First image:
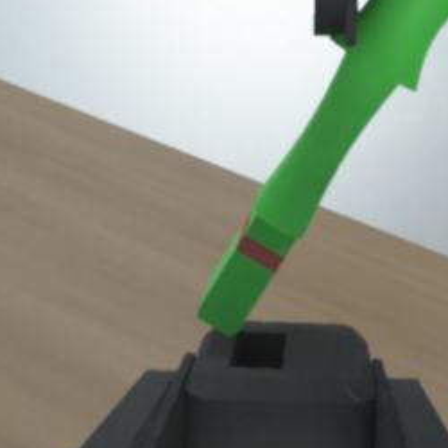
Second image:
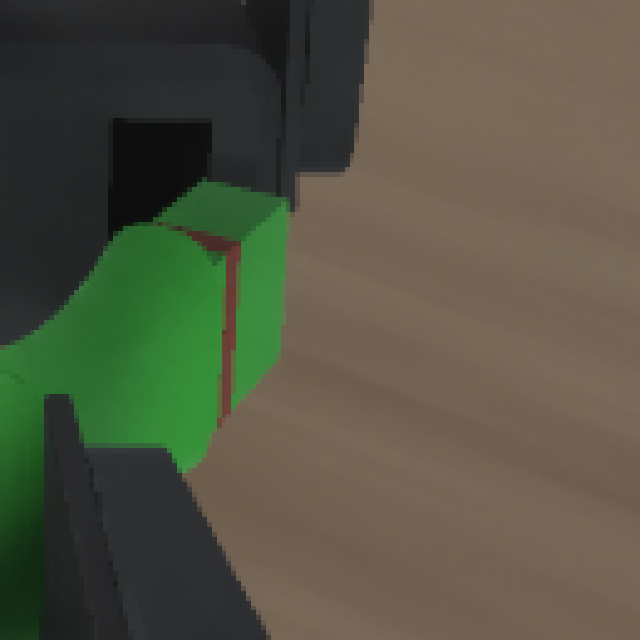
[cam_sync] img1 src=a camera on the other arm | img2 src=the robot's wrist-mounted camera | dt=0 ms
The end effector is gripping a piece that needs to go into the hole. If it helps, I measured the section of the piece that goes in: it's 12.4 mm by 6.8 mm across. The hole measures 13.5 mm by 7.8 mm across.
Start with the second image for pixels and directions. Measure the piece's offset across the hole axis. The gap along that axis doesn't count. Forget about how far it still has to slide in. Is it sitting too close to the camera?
No
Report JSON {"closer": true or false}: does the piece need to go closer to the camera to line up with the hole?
{"closer": true}
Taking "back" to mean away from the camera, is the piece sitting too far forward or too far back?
too far back
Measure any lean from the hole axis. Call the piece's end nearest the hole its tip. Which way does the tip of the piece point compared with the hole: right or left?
Right
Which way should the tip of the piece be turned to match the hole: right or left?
Left
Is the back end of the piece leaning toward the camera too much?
Yes
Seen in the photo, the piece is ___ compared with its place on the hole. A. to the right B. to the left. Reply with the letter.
A
